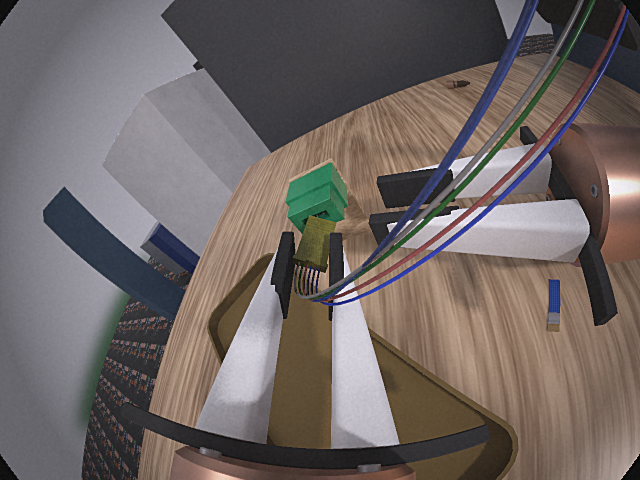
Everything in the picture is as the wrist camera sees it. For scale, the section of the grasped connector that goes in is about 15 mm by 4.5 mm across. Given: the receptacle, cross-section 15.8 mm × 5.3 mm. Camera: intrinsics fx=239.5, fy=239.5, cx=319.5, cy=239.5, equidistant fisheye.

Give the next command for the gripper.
Tilt the grasped connector's tail end 10° right and 4° to the near side, pivoting on its leading end. Roll it 41° counterclockwise, as seen from its tail end. Shift the grasped connector 4 mm left and 1 mm to the far side. Then guide it straight in.
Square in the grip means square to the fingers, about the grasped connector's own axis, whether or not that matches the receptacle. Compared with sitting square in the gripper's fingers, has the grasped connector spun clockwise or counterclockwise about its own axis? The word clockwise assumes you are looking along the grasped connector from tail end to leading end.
clockwise
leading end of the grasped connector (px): (322,221)
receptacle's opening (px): (315,218)
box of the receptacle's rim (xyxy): [301, 209, 330, 226]
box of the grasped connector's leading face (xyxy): [308, 214, 336, 227]
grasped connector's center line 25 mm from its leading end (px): (311,257)
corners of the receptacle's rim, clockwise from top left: (301,220), (325,209), (330,216), (306,226)
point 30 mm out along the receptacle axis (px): (312,261)
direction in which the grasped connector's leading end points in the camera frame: [0.21, -0.74, 0.64]
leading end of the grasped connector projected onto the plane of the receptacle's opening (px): (322,217)
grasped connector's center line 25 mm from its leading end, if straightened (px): (320,257)
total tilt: 11°
